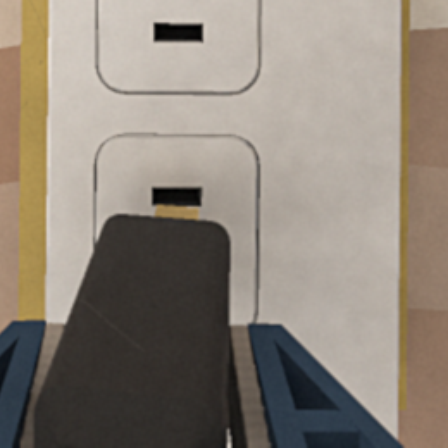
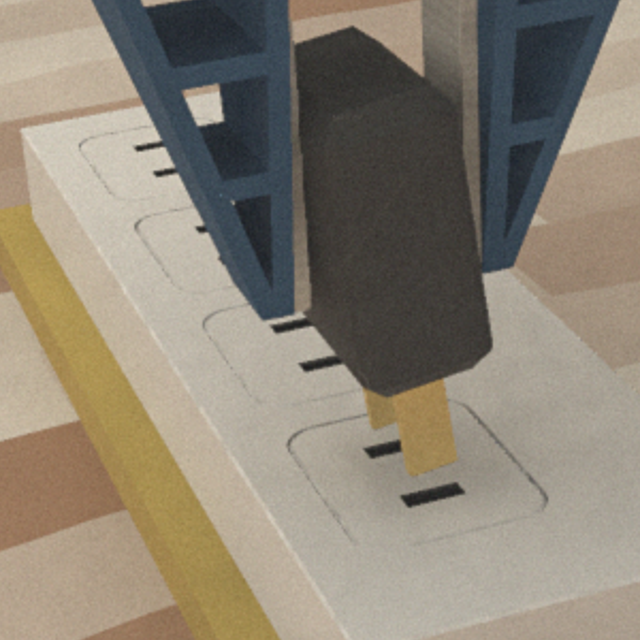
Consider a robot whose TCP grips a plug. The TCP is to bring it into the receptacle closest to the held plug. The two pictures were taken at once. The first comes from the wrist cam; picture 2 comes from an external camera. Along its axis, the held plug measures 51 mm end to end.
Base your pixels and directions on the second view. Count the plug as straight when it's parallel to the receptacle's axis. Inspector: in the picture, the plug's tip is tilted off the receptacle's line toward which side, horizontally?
Right

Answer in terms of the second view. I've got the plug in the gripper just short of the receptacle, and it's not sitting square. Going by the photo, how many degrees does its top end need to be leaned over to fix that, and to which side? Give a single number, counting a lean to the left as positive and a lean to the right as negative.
-6.9°

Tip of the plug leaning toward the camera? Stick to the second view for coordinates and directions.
No

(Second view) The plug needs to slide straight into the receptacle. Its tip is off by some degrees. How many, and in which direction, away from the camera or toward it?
2.2 degrees, away from the camera.
